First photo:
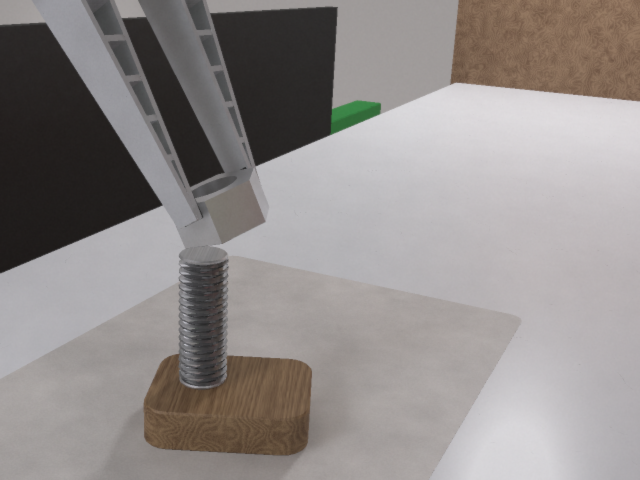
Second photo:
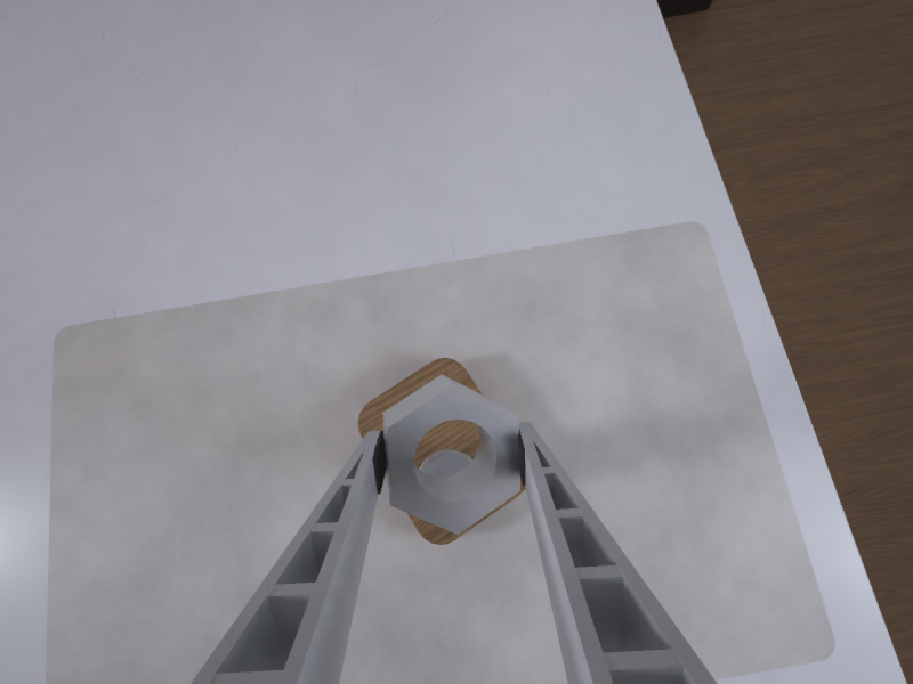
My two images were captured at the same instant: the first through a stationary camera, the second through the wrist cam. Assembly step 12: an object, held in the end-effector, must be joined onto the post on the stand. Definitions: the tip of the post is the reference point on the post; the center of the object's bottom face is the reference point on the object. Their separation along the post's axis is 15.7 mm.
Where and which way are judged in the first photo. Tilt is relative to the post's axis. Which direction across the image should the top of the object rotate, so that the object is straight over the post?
Right
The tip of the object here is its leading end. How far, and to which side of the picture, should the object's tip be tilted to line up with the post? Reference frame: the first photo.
22.2° to the left
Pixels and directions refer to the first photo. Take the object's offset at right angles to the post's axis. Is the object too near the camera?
Yes
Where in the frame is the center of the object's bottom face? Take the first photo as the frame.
(228, 227)
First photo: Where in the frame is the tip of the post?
(203, 253)
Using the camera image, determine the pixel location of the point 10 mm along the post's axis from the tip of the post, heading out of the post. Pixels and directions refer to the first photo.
(203, 233)
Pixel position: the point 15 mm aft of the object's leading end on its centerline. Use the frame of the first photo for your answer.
(216, 197)
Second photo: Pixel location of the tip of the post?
(448, 483)
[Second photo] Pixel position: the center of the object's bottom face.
(443, 441)
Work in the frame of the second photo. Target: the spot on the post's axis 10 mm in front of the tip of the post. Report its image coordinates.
(446, 484)
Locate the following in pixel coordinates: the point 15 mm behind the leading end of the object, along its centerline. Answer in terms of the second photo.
(452, 455)
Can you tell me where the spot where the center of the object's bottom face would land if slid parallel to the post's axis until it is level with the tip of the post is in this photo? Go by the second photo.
(446, 442)
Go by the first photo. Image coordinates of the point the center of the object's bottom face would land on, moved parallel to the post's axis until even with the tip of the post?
(227, 259)
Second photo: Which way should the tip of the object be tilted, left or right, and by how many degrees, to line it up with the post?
Right, 13.0 degrees
